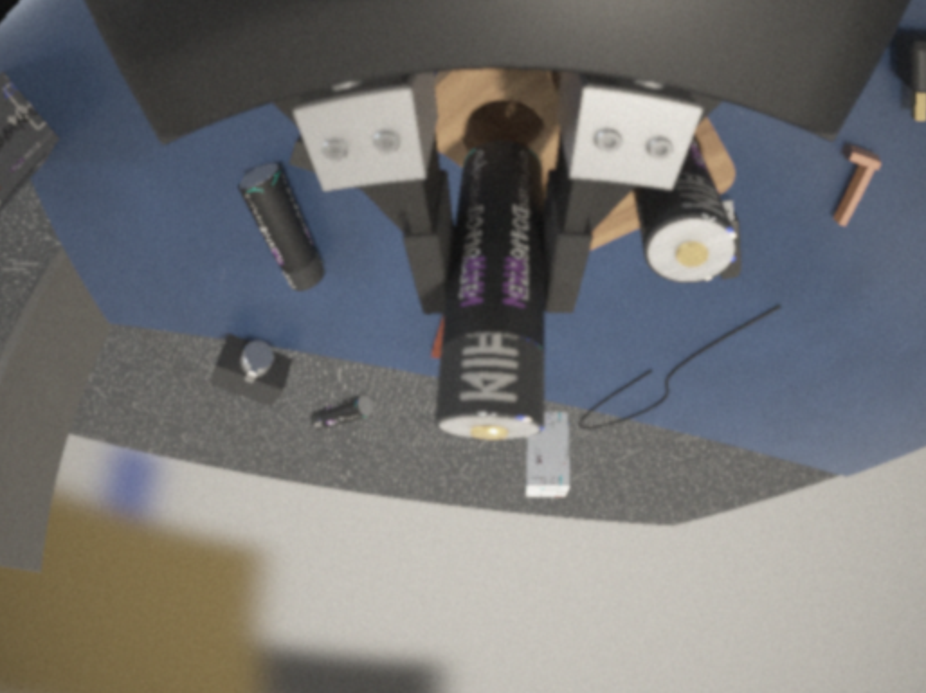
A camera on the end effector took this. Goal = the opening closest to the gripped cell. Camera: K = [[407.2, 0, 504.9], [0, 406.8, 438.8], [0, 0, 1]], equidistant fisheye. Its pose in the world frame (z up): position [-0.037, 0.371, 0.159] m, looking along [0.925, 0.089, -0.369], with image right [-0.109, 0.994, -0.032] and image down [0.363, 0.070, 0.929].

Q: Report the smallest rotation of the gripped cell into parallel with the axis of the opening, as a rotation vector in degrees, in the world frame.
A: [4, -8, -1]
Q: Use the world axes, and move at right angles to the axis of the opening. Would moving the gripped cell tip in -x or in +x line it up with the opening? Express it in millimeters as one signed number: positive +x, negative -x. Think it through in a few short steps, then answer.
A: Move right ≈ -1.1 mm, along [0.05, 1.00, 0.05]
Move away from the camera ≈ -6.4 mm, along [1.00, -0.04, -0.06]
x: -1.1 × 0.05 + -6.4 × 1.0 = -6.5 mm
So: -6.5
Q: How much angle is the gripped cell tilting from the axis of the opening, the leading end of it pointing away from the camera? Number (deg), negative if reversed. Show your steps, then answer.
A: Leading end at (502, 168)
50 mm back along its center line: (493, 333)
If it were straight, that would be at (478, 314)
The difference has a component of 18.6 px away from the camera
At about 2.84 px/mm, that's 18.6 / 2.84 = 6.5 mm
Its back end leans asin(6.5 / 50) = 7° that way, so its leading end points toward the camera
So: -7
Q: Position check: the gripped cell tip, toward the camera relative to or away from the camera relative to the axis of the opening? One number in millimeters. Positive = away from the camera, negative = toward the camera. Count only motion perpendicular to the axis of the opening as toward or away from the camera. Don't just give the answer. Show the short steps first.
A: Leading end at (502, 168), opening at (505, 135)
Gap along the axis ≈ 7.8 mm
Pushed straight in, it lands at (505, 154)
Its miss has a component of 18.7 px away from the camera
Scale that way ≈ 2.94 px/mm
Offset = 18.7 / 2.94 = 6.4 mm
So: 6.4
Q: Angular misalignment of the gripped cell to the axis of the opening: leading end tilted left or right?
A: Left
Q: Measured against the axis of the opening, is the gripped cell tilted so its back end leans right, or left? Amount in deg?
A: Right, 4 degrees
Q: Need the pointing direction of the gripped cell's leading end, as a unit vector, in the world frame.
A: [-0.19, -0.02, -0.98]
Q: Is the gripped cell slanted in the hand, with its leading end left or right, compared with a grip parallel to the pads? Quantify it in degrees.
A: Right, 3 degrees
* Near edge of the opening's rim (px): (511, 101)
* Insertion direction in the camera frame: [0.09, -0.94, 0.32]
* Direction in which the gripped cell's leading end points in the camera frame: [0.03, -0.98, 0.18]
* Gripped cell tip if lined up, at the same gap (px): (502, 149)
